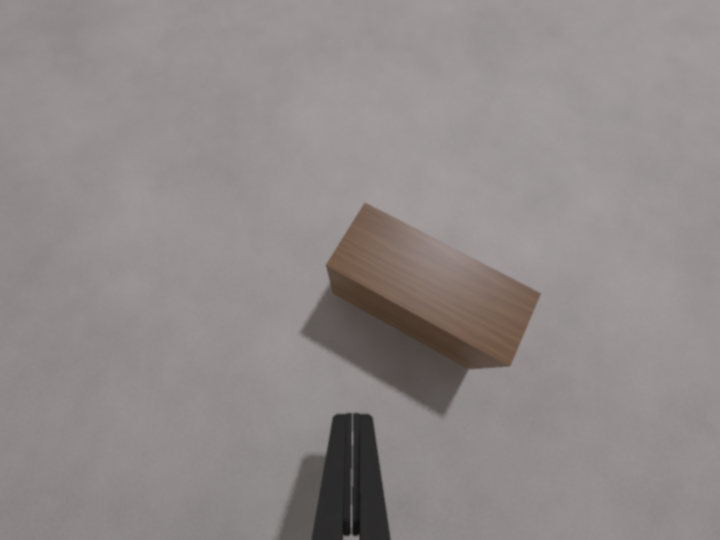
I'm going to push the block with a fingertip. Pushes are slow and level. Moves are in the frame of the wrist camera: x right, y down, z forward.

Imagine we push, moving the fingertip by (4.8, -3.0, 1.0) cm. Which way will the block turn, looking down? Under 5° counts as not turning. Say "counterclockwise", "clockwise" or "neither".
counterclockwise
